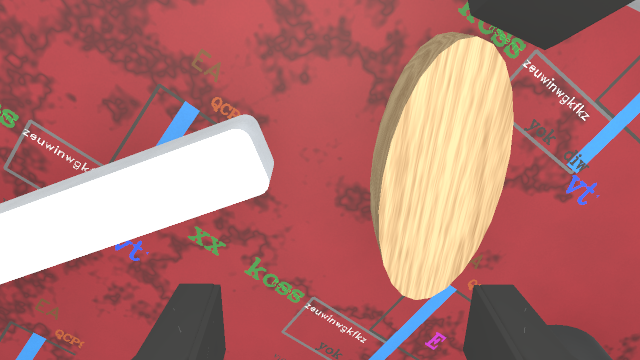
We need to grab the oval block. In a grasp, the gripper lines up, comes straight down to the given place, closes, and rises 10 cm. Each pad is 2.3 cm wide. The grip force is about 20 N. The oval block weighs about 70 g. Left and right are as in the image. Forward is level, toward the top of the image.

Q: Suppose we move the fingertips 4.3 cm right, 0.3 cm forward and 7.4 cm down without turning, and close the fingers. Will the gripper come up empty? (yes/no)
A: no

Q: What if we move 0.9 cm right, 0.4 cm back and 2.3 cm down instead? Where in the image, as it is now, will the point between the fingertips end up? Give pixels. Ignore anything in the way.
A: (367, 280)

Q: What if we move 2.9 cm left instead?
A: (244, 318)

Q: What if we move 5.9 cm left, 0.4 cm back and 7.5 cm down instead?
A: (200, 215)

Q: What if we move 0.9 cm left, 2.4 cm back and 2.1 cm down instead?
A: (315, 333)

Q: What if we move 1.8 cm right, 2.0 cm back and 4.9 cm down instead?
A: (380, 279)

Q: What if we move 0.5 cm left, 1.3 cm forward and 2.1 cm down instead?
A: (328, 242)

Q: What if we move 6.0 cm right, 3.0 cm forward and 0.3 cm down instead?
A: (573, 216)
